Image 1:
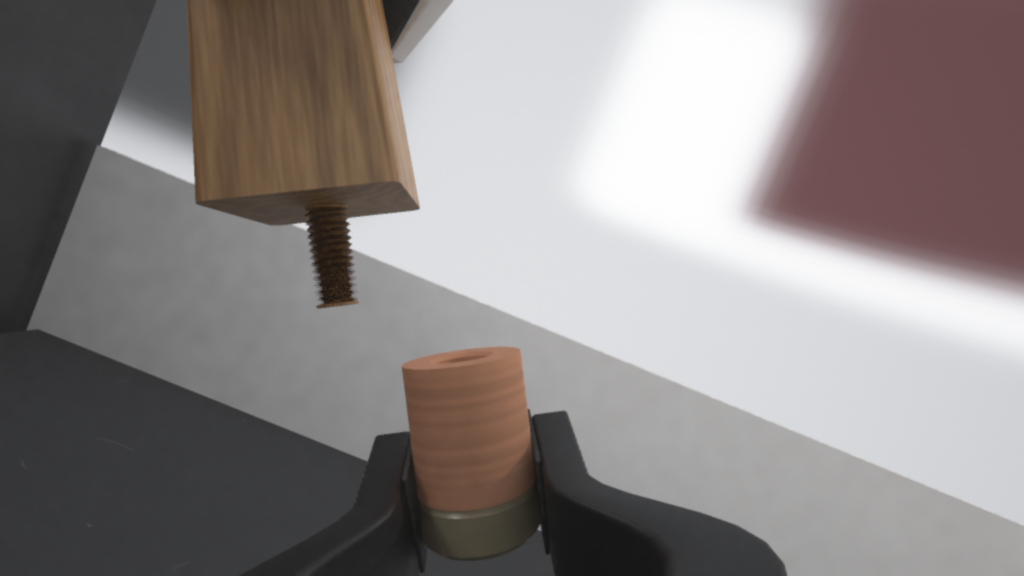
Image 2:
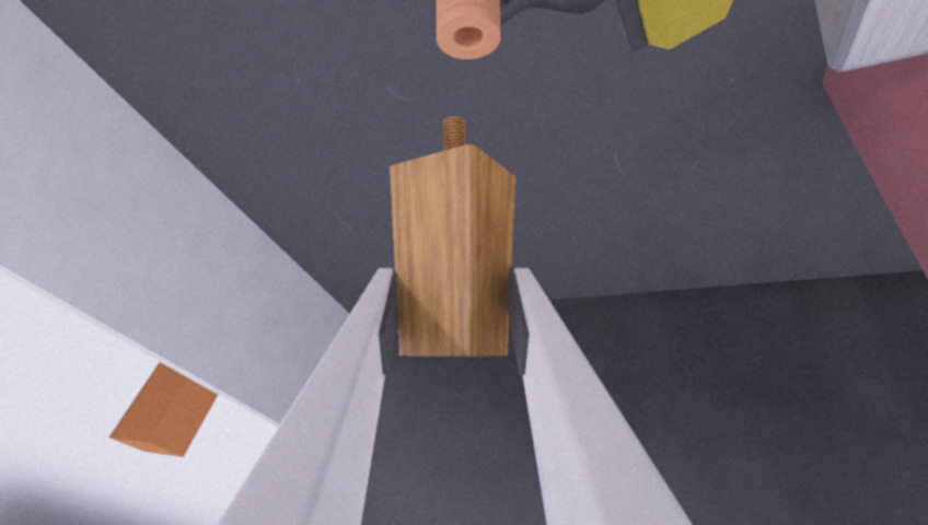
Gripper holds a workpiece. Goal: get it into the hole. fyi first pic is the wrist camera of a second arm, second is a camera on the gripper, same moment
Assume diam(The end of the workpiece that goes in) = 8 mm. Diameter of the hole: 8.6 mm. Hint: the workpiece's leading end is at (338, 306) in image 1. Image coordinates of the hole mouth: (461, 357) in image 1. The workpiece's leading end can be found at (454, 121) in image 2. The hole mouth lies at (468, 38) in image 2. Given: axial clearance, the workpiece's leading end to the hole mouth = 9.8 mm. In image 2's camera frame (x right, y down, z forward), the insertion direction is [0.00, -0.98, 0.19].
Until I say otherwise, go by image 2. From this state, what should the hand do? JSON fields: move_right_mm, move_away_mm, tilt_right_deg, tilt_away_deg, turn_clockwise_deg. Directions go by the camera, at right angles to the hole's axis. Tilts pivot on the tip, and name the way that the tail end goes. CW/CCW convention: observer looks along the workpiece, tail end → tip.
{"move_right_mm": 4.4, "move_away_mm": -28.9, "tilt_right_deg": 0, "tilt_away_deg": 0, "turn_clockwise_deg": 0}

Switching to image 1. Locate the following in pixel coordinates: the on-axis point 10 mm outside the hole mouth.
(453, 292)

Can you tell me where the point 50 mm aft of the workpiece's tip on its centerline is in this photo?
(304, 37)

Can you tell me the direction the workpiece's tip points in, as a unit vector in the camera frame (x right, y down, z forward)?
[0.12, 0.99, 0.01]

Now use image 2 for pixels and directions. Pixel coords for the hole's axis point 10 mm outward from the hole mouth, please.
(468, 70)

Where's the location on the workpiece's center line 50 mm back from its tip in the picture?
(454, 264)

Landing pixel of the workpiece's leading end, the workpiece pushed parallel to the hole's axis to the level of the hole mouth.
(454, 95)

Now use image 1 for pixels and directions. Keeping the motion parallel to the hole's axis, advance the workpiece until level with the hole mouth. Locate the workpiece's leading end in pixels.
(344, 358)

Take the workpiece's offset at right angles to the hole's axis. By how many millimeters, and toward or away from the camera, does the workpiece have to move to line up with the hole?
22.2 mm toward the camera.
